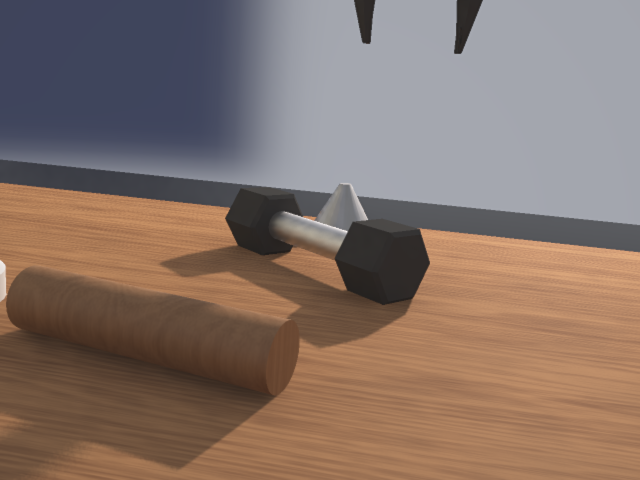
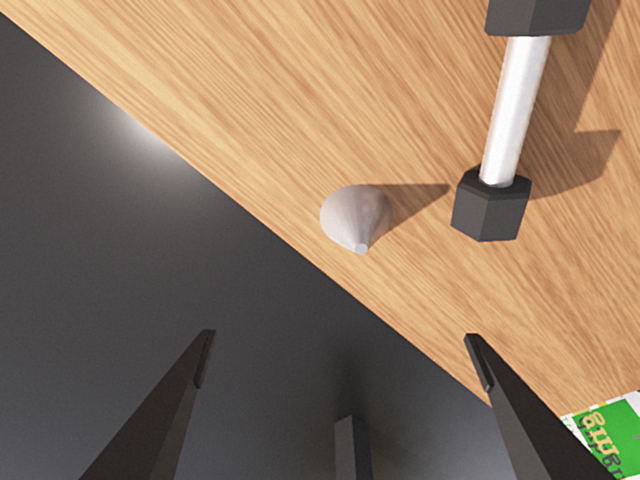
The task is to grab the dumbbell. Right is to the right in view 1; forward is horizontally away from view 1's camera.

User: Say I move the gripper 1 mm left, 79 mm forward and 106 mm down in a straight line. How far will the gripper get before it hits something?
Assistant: All the way
